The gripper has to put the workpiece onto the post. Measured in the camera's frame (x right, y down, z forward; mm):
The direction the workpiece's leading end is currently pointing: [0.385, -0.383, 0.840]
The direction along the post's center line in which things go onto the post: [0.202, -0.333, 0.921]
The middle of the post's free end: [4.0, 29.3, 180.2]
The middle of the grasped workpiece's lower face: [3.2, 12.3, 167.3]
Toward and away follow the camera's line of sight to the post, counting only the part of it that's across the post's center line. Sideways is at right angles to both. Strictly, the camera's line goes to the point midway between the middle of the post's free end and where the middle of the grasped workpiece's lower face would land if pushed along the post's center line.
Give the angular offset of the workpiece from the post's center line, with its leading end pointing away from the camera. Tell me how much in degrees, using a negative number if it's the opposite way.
-8
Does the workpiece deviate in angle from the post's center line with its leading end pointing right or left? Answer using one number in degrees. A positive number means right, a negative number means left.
9
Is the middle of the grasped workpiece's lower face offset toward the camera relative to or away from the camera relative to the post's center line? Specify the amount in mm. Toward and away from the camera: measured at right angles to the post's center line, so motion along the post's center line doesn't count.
toward, 19.3 mm
